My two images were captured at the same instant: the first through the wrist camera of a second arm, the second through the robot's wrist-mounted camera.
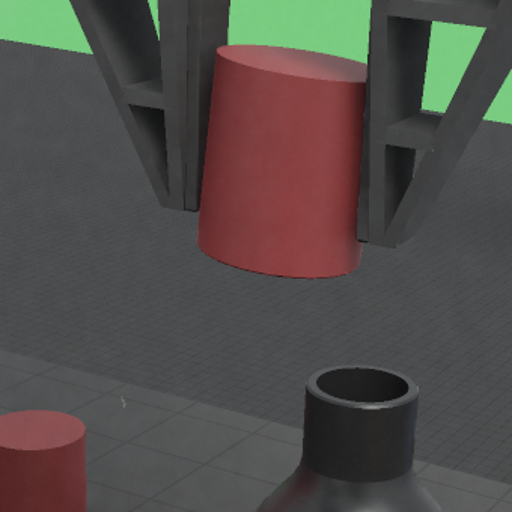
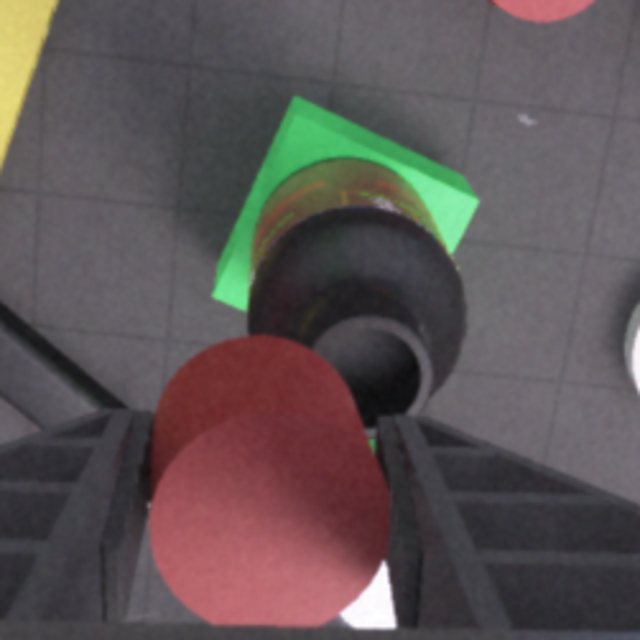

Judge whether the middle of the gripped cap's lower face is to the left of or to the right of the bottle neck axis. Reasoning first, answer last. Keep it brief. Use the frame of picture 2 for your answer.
Leading end at x=255, y=433, bottle neck at x=368, y=379
Gap along the axis ≈ 16.7 mm
Pushed straight on, it lands at x=257, y=382
Its miss has a component of 110.2 px to the left
Scale that way ≈ 8.41 px/mm
Offset = 110.2 / 8.41 = 13.1 mm
Answer: Left

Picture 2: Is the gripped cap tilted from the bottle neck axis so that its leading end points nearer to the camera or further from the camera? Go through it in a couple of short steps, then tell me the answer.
If it were straight, the gripped cap would be seen about 21° from end-on
It's seen about 20° from end-on
Its back end leans 21 - 20 = 1° nearer to the camera, so its leading end points further from the camera
Answer: Further

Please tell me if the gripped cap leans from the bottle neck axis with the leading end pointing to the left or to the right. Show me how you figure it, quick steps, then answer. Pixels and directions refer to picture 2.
Leading end at x=255, y=433
20 mm back along its center line: x=268, y=504
If it were straight, that would be at x=252, y=510
The difference has a component of 15.9 px to the right
At about 10.6 px/mm, that's 15.9 / 10.6 = 1.5 mm
Its back end leans asin(1.5 / 20) = 4° that way, so its leading end points to the left
Answer: Left
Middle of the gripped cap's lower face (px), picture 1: x=278, y=253
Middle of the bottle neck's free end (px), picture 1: x=362, y=384
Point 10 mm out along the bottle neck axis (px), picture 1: x=367, y=315
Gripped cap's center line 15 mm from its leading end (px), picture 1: x=292, y=143
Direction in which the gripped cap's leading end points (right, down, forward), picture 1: [-0.16, 0.92, 0.37]
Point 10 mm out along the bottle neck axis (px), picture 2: x=373, y=408
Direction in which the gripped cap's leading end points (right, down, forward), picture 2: [-0.09, -0.36, 0.93]
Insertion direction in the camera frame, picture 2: [-0.02, -0.40, 0.92]
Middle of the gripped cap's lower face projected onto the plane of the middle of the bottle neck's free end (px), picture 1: x=273, y=368

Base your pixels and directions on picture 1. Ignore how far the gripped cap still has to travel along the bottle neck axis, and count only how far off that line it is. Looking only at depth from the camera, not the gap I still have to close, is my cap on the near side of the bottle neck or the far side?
It's on the far side.

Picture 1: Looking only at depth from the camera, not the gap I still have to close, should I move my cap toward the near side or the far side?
Toward the near side.
